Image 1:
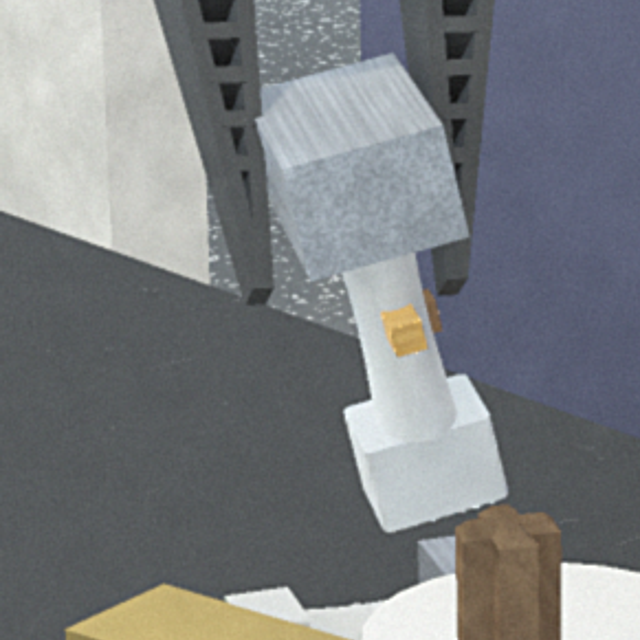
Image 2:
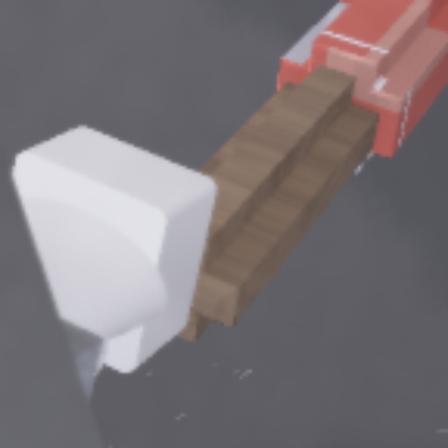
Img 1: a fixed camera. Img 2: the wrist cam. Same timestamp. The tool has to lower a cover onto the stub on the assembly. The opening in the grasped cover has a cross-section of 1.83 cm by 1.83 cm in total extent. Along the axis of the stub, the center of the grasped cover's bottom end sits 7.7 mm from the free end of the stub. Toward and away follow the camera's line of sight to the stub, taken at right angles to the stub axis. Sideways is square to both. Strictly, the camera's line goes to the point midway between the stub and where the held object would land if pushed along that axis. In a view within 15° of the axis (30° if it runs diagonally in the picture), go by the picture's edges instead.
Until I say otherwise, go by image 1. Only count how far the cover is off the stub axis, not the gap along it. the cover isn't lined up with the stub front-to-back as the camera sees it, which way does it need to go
back, away from the camera
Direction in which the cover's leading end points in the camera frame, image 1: [0.17, 0.91, 0.37]
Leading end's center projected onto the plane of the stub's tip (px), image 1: (436, 535)
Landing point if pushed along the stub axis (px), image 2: (156, 199)
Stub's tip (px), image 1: (507, 518)
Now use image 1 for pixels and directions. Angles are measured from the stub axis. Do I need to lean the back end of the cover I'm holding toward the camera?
No.
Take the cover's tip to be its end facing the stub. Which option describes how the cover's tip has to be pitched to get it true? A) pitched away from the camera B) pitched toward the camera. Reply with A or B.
B
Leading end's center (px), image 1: (435, 492)
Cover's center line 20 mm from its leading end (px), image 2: (53, 272)
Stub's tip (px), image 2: (173, 290)
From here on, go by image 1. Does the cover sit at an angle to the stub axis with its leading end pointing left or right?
Right
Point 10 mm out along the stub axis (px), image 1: (507, 464)
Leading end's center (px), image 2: (130, 226)
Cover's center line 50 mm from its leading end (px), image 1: (367, 221)
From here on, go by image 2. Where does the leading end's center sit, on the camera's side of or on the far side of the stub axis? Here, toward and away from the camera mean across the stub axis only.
Camera's side
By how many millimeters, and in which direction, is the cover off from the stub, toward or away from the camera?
9 mm toward the camera
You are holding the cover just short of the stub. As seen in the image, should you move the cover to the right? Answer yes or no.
Yes
